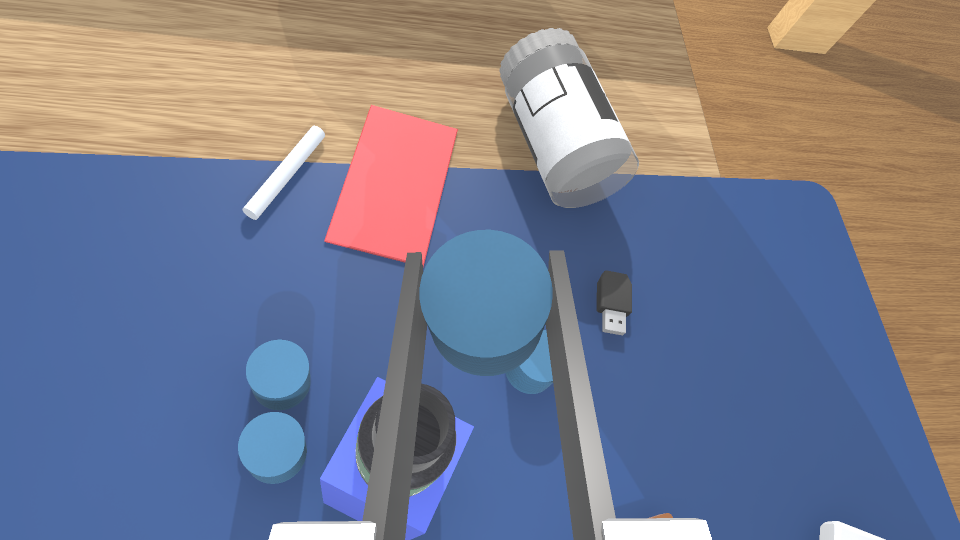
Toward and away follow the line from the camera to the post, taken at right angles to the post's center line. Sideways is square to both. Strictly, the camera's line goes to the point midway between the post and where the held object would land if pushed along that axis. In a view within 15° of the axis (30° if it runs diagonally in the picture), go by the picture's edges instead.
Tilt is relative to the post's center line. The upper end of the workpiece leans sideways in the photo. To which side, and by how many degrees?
Left, 7.5°
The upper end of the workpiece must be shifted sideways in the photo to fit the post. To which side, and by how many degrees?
Right, 7.5°
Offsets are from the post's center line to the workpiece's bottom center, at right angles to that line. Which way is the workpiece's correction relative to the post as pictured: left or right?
Left
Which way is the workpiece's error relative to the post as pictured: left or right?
Right
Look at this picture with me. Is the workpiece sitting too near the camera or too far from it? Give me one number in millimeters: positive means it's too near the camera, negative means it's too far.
-19.6 mm
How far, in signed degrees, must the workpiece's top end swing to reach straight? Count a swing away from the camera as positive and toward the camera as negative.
+12.3°
